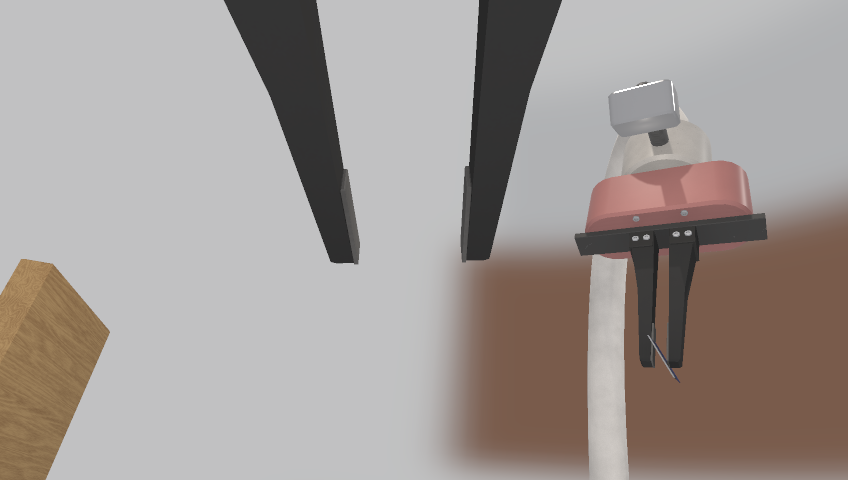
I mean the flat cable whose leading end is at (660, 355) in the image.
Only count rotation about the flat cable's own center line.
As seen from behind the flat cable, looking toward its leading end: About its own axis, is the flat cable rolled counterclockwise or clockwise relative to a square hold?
clockwise
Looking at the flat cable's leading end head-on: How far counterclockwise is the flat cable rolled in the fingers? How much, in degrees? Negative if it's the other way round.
+28
